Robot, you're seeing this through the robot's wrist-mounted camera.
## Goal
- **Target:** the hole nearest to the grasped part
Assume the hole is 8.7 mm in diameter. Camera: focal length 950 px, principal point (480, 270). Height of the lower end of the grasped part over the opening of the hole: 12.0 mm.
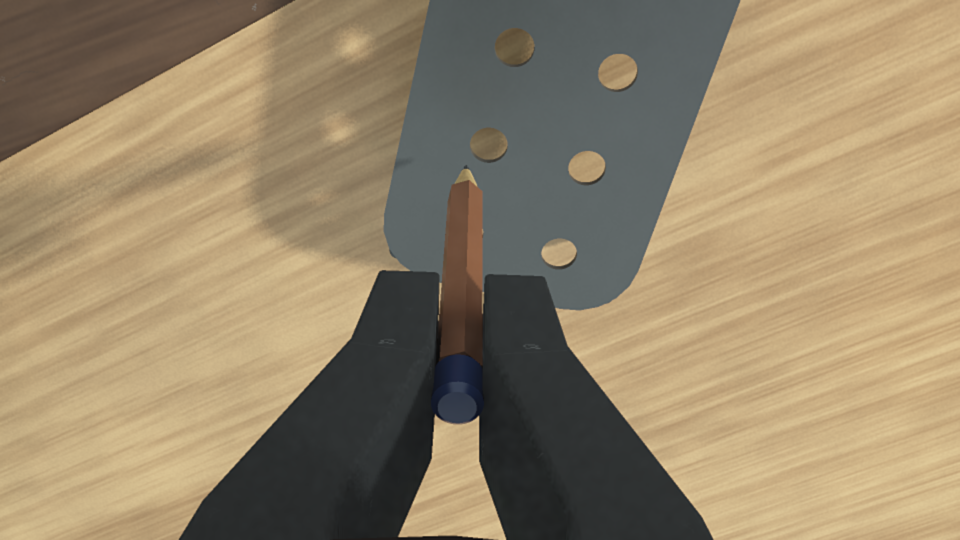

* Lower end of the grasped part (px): (466, 166)
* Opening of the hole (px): (488, 145)
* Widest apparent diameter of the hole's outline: 38 px
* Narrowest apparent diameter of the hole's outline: 35 px
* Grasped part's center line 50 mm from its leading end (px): (462, 278)
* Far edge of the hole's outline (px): (487, 162)
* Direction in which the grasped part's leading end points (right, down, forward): [0.00, -0.48, 0.88]
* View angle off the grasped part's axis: 23°
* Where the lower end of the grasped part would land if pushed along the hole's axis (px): (468, 145)
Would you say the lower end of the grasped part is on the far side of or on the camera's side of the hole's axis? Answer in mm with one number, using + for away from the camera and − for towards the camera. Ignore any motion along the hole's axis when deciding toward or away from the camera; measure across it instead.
0.3
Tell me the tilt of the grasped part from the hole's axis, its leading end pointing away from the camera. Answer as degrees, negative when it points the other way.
1
